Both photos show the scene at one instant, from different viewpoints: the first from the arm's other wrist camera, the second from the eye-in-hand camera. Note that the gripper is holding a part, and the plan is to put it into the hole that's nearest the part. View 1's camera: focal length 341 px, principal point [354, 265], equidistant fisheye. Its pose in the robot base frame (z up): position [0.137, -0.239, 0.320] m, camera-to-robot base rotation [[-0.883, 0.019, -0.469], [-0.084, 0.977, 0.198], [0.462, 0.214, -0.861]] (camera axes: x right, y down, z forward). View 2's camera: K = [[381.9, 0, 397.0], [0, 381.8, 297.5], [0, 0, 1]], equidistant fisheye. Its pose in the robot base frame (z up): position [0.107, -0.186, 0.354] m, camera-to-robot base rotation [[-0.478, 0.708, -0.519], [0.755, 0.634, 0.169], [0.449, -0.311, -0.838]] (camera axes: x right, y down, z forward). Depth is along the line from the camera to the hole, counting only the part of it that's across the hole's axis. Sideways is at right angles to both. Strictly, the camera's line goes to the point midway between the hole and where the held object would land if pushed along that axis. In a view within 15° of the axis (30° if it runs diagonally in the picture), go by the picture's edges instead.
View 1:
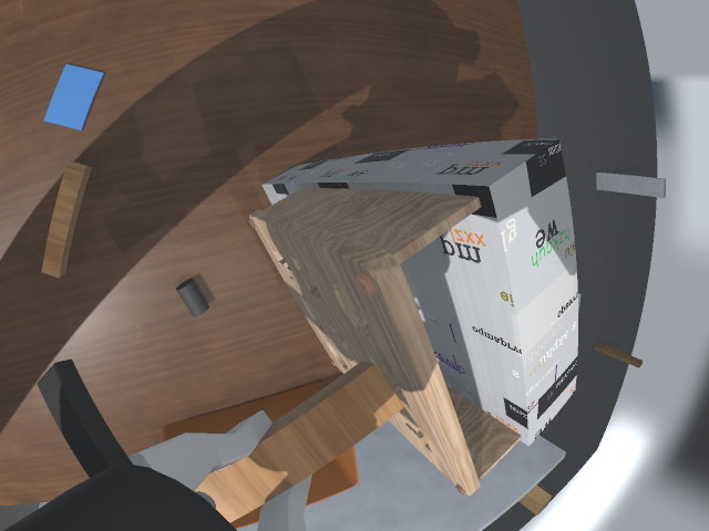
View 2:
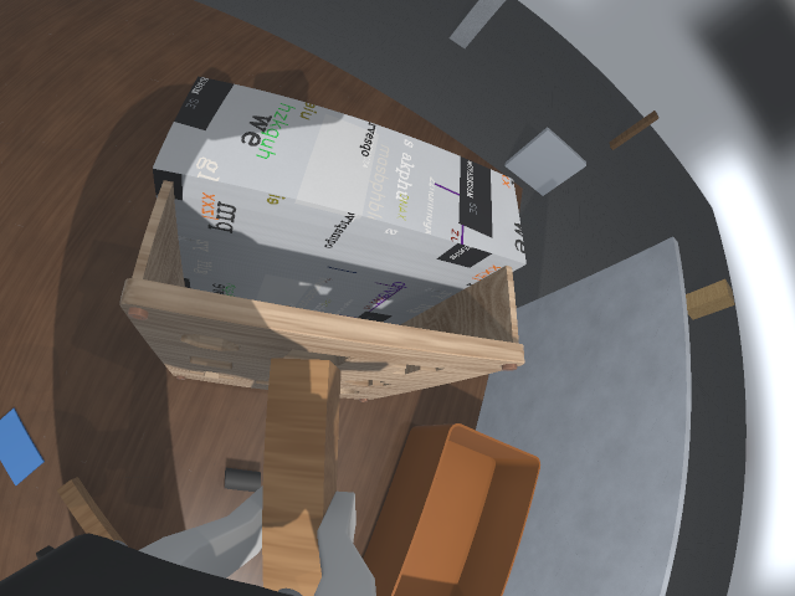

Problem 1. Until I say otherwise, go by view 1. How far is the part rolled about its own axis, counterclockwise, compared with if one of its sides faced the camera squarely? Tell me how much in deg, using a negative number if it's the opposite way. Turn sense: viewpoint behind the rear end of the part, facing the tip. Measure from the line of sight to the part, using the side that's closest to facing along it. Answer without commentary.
-15
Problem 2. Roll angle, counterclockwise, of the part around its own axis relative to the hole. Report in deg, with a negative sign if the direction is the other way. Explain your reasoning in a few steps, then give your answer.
Across its tip, its midline runs from [367, 362] to [396, 402]
Matched to the hole, that would run from [372, 365] to [390, 397]
So it's rolled about 29° counterclockwise
Answer: 29
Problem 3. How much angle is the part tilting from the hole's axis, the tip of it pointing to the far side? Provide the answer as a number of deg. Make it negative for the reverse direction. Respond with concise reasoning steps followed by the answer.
Tip at [382, 382]
50 mm back along its center line: [269, 460]
If it were straight, that would be at [269, 460]
The difference has a component of 0.0 px to the near side
At about 0.61 px/mm, that's 0.0 / 0.61 = 0.0 mm
Its rear end leans asin(0.0 / 50) = 0° that way
Answer: 0
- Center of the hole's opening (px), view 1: [389, 383]
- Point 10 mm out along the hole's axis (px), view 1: [367, 399]
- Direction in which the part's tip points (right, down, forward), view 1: [0.80, -0.52, 0.30]
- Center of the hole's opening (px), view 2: [315, 359]
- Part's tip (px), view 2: [307, 365]
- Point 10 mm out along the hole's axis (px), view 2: [313, 388]
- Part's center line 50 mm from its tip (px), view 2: [301, 516]
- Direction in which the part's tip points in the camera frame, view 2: [0.02, -0.93, 0.36]
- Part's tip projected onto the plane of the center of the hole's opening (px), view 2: [308, 358]
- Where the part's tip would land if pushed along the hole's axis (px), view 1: [386, 379]
